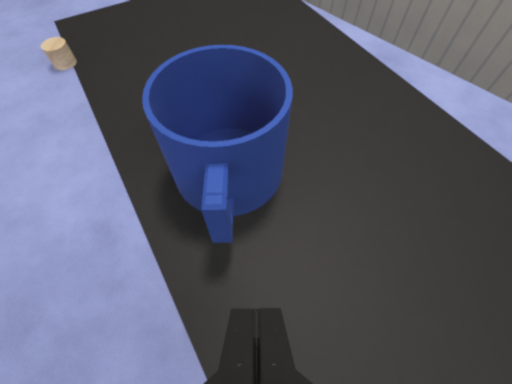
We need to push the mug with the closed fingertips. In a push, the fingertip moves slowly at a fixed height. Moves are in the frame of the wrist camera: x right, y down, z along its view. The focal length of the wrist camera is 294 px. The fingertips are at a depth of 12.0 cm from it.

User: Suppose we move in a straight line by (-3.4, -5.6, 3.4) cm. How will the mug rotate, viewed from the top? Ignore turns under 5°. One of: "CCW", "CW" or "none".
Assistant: CW
